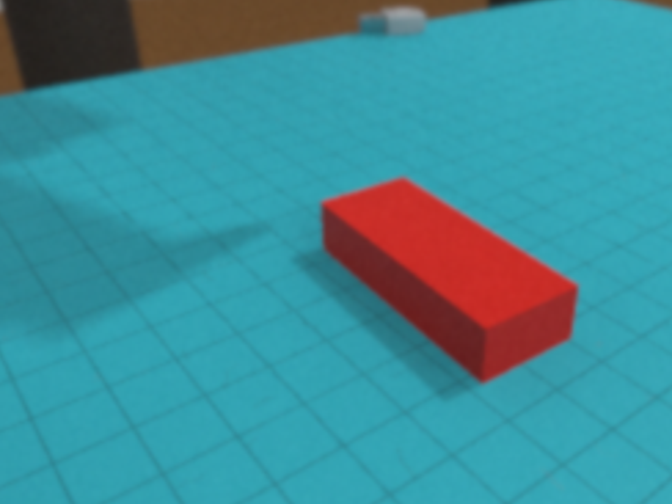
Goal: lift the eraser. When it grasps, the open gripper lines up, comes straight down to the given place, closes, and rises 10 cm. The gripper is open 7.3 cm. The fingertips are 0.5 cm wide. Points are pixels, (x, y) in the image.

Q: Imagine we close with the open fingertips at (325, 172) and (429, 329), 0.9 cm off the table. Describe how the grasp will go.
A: It slips out as the fingers close.
